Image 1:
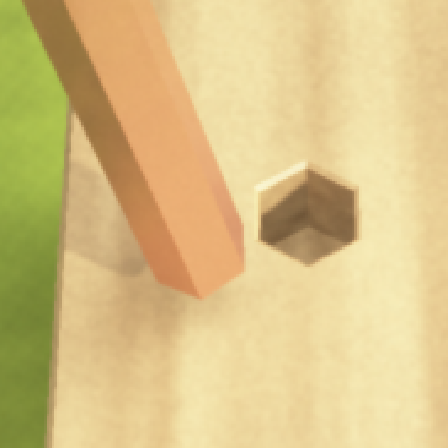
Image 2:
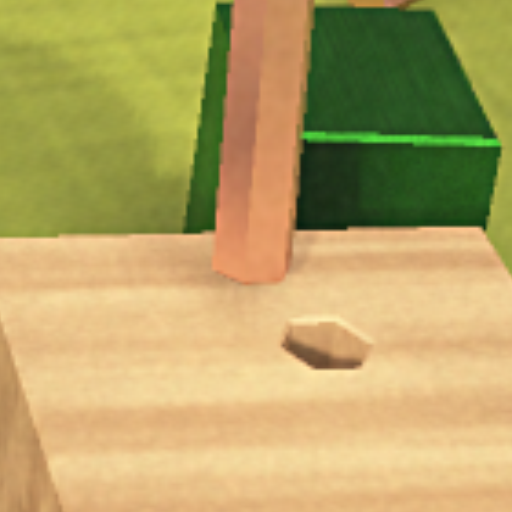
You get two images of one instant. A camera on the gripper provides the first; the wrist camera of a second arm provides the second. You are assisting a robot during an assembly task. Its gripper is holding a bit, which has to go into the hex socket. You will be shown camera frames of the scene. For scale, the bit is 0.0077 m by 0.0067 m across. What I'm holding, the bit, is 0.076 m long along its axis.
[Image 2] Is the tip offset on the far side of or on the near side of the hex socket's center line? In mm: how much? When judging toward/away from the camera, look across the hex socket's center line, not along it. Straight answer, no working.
far side, 5.4 mm

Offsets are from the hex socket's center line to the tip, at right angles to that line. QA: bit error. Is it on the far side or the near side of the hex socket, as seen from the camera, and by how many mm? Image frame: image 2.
Far side, 5.4 mm

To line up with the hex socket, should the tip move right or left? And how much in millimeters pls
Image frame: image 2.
right, 7.8 mm

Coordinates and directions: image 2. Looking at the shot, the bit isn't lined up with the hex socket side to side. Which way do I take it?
Right

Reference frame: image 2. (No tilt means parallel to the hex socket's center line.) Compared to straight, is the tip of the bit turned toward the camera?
Yes

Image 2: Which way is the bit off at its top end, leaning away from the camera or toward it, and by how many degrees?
Away from the camera, 8.6°
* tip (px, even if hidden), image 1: (201, 256)
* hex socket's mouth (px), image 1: (306, 212)
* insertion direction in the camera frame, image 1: [0.08, 0.67, 0.73]
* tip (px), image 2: (251, 270)
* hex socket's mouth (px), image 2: (326, 342)
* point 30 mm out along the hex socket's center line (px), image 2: (374, 52)
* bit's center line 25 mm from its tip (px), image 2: (272, 14)
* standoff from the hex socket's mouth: 2.7 mm
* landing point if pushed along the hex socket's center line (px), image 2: (247, 295)
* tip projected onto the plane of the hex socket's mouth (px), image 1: (203, 274)
